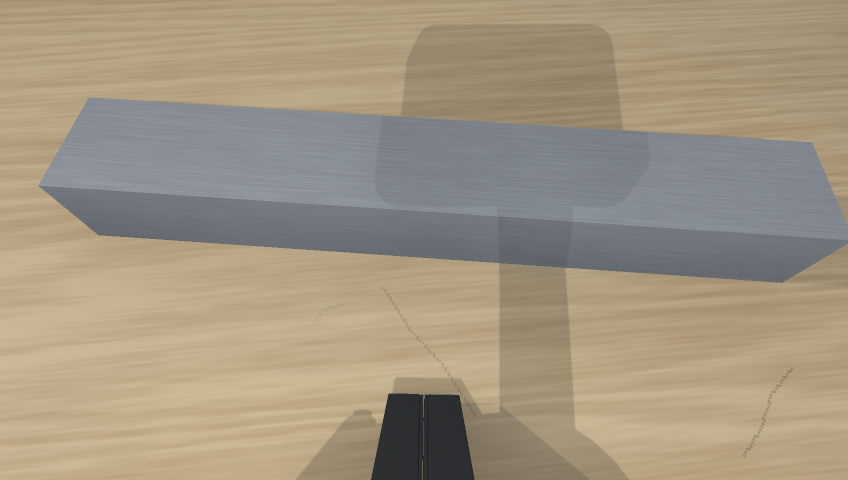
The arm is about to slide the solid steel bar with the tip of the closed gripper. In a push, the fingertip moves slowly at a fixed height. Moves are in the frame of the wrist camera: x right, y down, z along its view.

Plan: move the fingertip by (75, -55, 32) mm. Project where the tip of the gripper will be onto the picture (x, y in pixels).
(654, 203)

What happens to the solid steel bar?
It slides, and turns counterclockwise by about 10° (seen from above).
